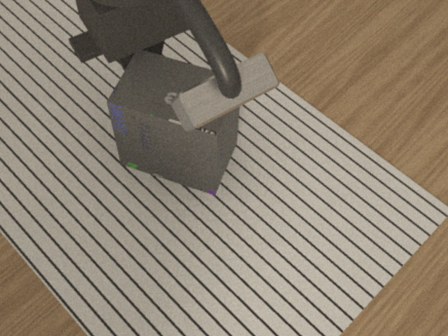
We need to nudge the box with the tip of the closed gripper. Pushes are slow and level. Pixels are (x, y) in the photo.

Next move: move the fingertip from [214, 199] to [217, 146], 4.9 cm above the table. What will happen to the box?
It slides, and turns counterclockwise by about 15° (seen from above).
